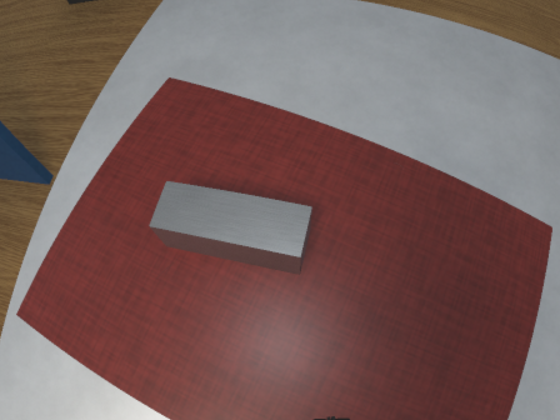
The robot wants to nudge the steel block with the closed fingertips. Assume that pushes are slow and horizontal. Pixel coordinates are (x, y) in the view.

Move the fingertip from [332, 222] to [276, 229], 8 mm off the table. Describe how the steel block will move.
It slides along with almost no turn.
